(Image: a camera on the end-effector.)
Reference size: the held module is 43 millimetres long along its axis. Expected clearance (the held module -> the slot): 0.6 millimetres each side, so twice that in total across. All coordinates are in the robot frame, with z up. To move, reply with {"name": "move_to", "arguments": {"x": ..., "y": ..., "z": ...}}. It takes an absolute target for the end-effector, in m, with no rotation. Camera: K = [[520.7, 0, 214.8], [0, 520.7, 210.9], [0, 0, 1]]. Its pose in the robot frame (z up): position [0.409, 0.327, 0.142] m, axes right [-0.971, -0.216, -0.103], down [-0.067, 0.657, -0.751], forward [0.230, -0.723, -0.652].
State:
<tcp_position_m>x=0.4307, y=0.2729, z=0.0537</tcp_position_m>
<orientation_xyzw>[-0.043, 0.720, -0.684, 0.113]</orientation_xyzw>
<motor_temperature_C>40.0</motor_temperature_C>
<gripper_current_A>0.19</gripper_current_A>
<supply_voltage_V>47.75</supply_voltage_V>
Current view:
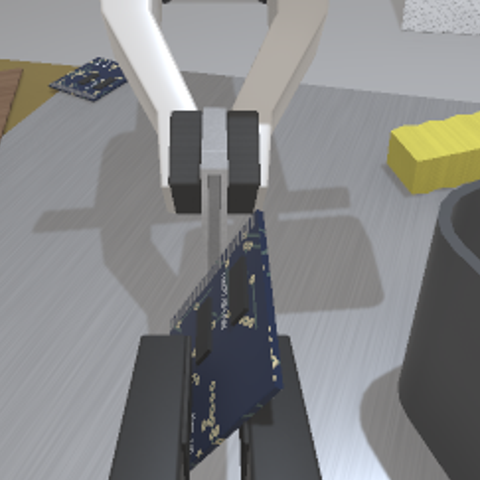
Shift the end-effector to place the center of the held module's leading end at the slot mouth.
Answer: {"name": "move_to", "arguments": {"x": 0.4309, "y": 0.2692, "z": 0.0569}}
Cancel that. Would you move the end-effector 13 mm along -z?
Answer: {"name": "move_to", "arguments": {"x": 0.4307, "y": 0.2729, "z": 0.0407}}
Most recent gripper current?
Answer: 0.19 A
